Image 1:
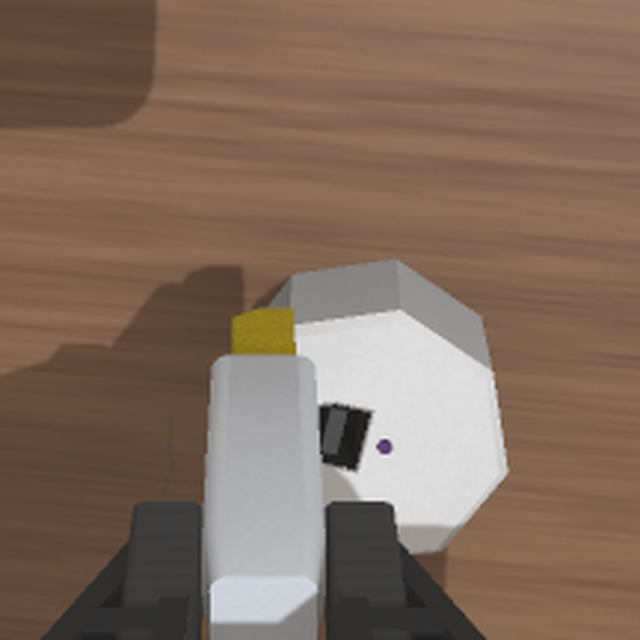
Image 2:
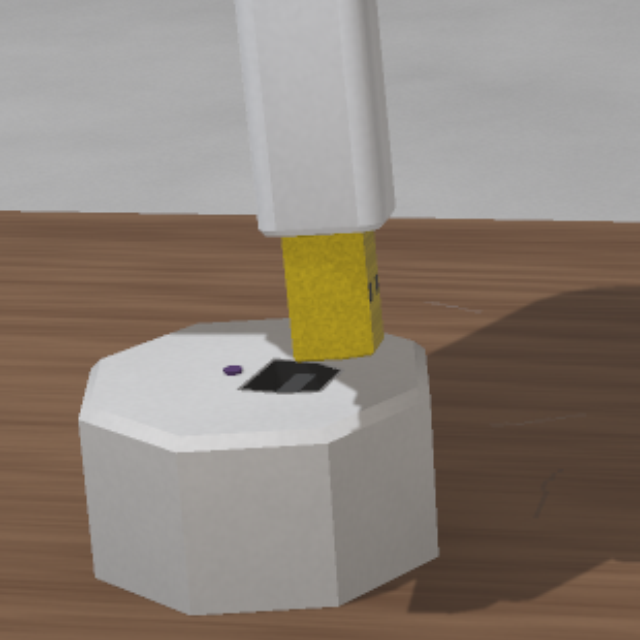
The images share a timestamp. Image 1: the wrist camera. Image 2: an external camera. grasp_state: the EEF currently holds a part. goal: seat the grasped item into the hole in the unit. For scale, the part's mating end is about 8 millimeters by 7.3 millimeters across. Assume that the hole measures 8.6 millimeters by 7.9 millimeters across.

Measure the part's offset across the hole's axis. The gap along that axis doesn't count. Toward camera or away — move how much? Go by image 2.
19.5 mm away from the camera.

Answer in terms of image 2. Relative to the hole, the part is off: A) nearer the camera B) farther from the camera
A

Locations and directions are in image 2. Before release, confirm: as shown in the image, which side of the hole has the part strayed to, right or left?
Right

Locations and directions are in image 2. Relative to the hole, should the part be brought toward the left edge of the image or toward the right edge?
It should be brought toward the left edge.

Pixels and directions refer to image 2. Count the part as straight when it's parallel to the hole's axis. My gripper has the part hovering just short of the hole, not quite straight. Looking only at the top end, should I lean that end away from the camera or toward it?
Toward the camera.

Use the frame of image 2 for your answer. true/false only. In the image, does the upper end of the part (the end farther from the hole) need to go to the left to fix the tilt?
false

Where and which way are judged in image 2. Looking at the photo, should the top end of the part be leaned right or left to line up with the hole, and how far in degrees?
Right, 2°
